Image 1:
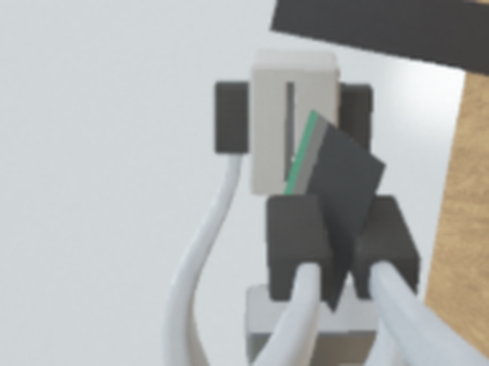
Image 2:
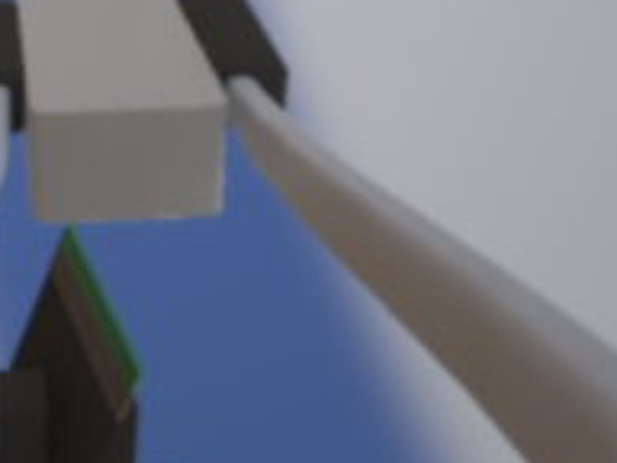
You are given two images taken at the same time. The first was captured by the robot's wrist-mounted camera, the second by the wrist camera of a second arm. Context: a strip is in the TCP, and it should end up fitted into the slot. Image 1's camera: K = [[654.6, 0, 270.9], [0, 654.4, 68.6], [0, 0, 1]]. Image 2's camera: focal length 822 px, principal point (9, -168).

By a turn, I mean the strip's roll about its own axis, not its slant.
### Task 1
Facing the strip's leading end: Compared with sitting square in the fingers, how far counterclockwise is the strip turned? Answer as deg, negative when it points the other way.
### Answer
17.9
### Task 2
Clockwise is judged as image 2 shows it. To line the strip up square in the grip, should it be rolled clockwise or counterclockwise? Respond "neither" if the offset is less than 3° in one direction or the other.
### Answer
clockwise
